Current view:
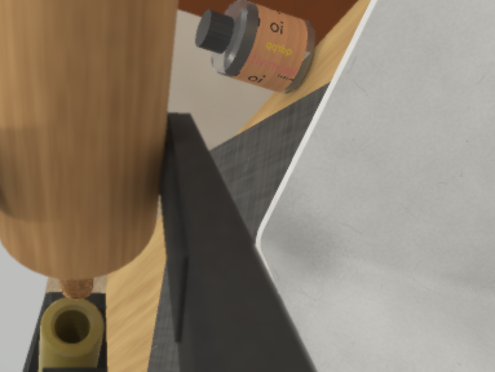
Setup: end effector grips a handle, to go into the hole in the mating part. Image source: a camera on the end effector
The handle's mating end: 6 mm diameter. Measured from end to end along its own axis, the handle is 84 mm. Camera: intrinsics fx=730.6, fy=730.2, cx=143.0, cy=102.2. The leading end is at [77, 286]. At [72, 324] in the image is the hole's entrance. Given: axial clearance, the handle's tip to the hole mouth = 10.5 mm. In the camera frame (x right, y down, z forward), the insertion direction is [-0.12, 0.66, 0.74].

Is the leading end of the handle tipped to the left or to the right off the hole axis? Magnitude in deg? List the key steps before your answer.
Leading end at [77, 286]
50 mm back along its center line: [75, 66]
If it were straight, that would be at [99, 96]
The difference has a component of 28.1 px to the left
At about 7.83 px/mm, that's 28.1 / 7.83 = 3.6 mm
Its tail end leans asin(3.6 / 50) = 4° that way, so its leading end points to the right
Answer: right, 4 deg

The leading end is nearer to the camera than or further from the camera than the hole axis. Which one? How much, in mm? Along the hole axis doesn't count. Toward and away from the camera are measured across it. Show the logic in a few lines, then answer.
Leading end at [77, 286], hole at [72, 324]
Gap along the axis ≈ 10.5 mm
Pushed straight in, it lands at [73, 313]
Its miss has a component of 11.8 px further from the camera
Scale that way ≈ 5.08 px/mm
Offset = 11.8 / 5.08 = 2.3 mm
Answer: further, 2.3 mm

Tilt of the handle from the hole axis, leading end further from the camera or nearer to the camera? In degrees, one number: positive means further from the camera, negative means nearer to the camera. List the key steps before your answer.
If it were straight, the handle would be seen about 28° from end-on
It's seen about 34° from end-on
Its tail end leans 34 - 28 = 6° further from the camera, so its leading end points nearer to the camera
Answer: -6

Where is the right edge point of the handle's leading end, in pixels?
[93, 287]

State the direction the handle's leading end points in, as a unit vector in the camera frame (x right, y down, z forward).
[-0.06, 0.74, 0.67]
